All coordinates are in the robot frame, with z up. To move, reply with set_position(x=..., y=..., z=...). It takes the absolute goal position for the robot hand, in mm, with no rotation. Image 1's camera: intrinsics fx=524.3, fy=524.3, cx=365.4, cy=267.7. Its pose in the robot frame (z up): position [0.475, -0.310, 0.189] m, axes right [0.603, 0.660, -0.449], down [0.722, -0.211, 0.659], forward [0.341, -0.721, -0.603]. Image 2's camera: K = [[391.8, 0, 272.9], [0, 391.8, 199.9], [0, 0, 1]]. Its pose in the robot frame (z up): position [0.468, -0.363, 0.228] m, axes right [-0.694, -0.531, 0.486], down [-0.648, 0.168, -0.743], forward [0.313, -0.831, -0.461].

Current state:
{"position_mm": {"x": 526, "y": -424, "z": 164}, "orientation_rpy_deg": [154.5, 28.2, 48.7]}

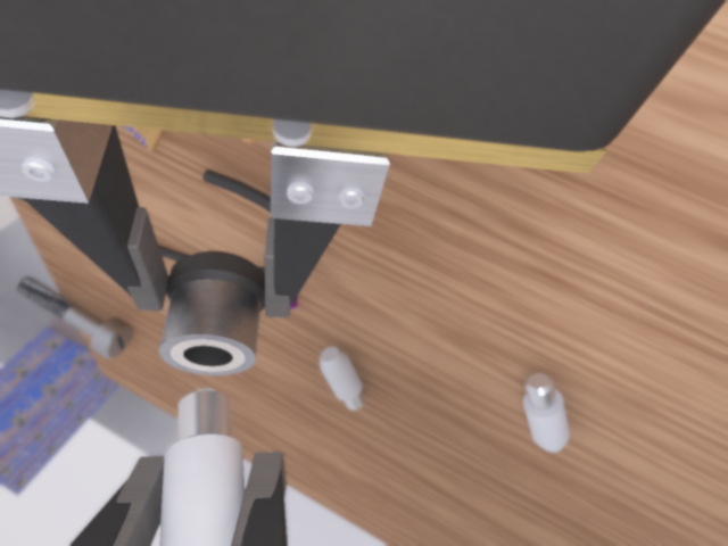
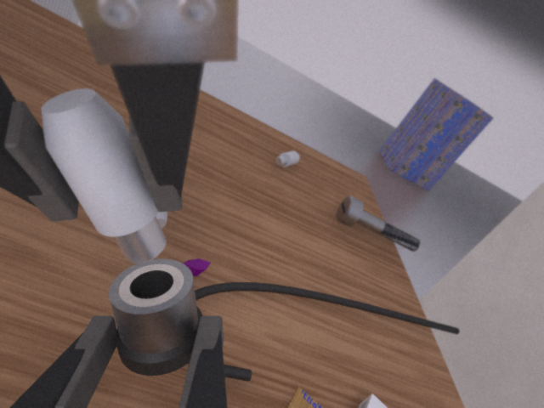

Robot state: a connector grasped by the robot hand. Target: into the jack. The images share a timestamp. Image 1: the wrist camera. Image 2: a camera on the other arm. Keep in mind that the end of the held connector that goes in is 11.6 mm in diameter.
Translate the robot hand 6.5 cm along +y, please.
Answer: set_position(x=526, y=-359, z=164)
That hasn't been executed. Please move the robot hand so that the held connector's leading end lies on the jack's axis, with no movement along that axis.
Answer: set_position(x=524, y=-422, z=164)
